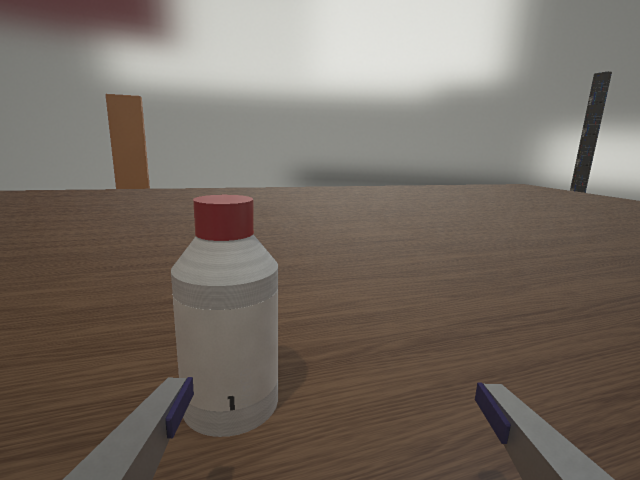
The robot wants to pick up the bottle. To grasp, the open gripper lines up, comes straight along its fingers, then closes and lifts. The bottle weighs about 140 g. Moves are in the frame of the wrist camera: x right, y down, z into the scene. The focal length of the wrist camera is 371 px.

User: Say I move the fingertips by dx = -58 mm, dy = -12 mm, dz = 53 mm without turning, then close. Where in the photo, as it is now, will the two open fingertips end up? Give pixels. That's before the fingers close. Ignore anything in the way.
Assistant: (115, 321) and (320, 326)

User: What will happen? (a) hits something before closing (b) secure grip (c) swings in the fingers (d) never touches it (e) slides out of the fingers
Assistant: b

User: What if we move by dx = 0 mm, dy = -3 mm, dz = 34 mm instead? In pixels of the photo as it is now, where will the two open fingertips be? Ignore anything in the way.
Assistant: (219, 350) and (444, 354)

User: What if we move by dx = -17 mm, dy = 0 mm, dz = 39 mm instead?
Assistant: (184, 353) and (405, 357)

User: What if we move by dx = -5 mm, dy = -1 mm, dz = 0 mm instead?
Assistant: (179, 381) and (461, 386)
